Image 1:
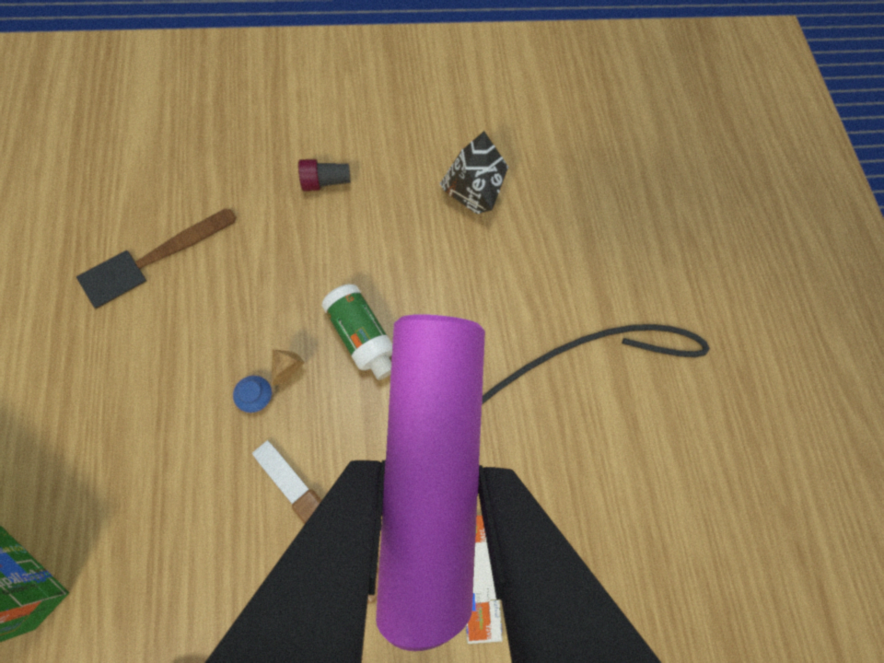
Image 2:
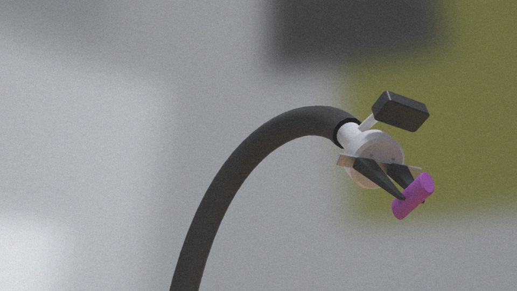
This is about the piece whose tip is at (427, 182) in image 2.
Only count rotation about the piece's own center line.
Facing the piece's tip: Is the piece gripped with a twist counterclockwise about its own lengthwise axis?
no
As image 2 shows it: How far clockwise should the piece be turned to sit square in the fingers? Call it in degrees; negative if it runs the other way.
-16
